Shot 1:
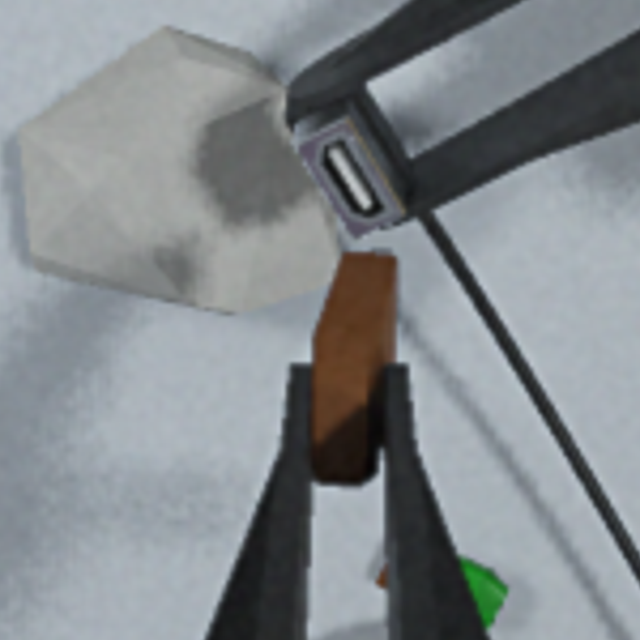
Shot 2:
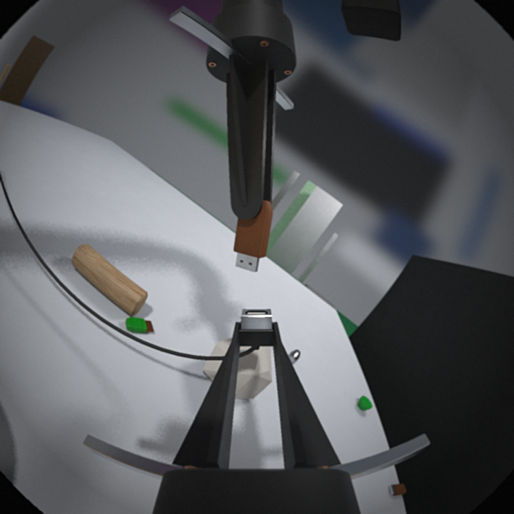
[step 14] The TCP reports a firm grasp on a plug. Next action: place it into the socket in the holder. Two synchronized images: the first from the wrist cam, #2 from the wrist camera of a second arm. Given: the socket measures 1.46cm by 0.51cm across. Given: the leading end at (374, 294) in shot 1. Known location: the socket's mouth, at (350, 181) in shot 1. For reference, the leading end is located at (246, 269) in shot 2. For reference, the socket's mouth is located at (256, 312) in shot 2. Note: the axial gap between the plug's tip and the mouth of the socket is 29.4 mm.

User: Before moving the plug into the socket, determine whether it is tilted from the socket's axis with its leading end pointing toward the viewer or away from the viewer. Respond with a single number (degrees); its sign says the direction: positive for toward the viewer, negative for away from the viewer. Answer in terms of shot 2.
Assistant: 2
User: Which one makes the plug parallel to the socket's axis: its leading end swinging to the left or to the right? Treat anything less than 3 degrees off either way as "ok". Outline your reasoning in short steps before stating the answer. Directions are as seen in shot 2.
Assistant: Leading end at (246, 269)
20 mm back along its center line: (252, 235)
If it were straight, that would be at (246, 235)
The difference has a component of 5.4 px to the right
At about 1.73 px/mm, that's 5.4 / 1.73 = 3.1 mm
Its back end leans asin(3.1 / 20) = 9° that way, so its leading end points to the left
Final answer: Right
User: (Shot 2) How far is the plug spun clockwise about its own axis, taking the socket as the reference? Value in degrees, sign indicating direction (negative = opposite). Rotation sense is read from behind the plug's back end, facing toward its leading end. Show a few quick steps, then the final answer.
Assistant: Across its leading end, its midline runs from (237, 266) to (257, 272)
Matched to the socket, that would run from (235, 267) to (258, 270)
So it's rolled about 30° clockwise
Final answer: 30
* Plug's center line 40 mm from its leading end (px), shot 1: (340, 426)
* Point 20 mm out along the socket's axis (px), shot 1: (350, 235)
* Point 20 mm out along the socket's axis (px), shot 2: (256, 283)
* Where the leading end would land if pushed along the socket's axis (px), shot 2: (247, 312)
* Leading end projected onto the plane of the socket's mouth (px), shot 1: (372, 207)
